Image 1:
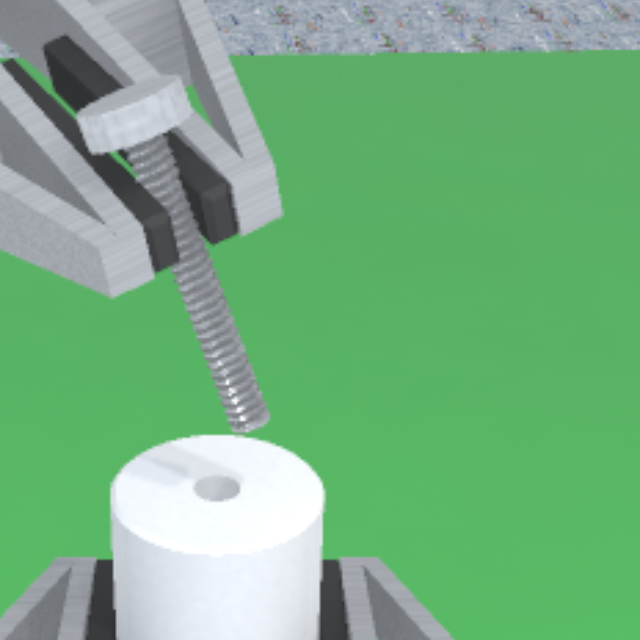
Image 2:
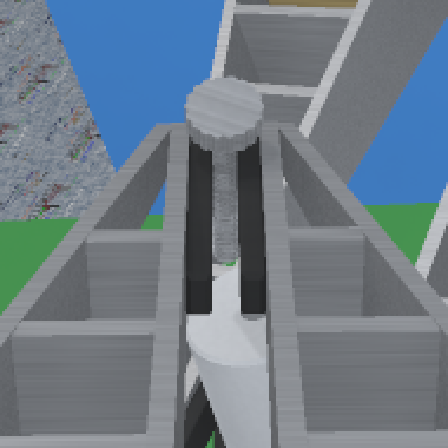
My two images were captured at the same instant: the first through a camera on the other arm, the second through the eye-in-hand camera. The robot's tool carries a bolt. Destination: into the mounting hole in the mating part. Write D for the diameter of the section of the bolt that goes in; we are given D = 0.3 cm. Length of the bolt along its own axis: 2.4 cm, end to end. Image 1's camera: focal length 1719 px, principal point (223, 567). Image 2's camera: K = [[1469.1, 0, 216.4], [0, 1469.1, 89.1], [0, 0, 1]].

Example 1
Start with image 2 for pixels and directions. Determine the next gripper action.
Swing the bolt's tail end 10° left and 20° farther from the camera, pivoting on its tip. Shift the bolt 0.001 m right and 0.003 m closer to the camera. Then slide it straight in.
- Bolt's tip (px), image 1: (251, 424)
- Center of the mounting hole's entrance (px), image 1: (217, 488)
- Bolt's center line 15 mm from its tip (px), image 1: (176, 224)
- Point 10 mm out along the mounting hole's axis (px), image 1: (216, 367)
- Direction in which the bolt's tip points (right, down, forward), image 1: [0.34, 0.85, 0.41]
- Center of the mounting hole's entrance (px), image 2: (255, 308)
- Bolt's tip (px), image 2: (226, 251)
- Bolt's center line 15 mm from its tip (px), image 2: (225, 165)
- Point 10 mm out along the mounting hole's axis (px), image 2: (232, 235)
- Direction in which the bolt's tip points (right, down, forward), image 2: [0.01, 0.63, 0.77]
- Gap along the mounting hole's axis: 0.006 m
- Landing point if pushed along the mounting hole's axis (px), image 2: (241, 296)
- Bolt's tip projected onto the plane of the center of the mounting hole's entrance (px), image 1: (250, 499)
